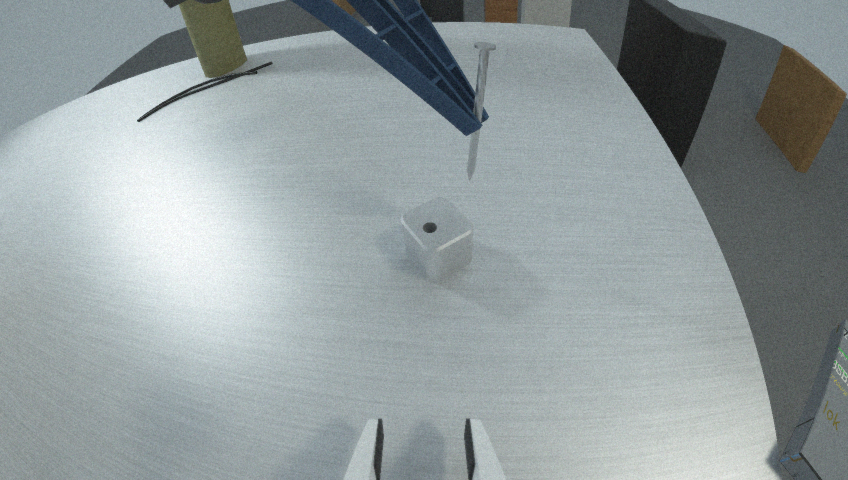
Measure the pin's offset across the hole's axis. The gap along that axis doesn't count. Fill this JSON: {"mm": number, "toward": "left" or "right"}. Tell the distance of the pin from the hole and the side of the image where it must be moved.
{"mm": 18.2, "toward": "left"}
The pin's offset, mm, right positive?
18.2 mm
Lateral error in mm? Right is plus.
18.2 mm
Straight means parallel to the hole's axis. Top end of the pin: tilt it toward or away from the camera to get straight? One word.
toward
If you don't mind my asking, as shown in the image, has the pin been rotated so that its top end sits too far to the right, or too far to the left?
Its top end sits 5° too far to the right.
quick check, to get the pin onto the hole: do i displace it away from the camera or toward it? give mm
toward the camera, 15.0 mm
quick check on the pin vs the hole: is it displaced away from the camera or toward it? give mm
away from the camera, 15.0 mm
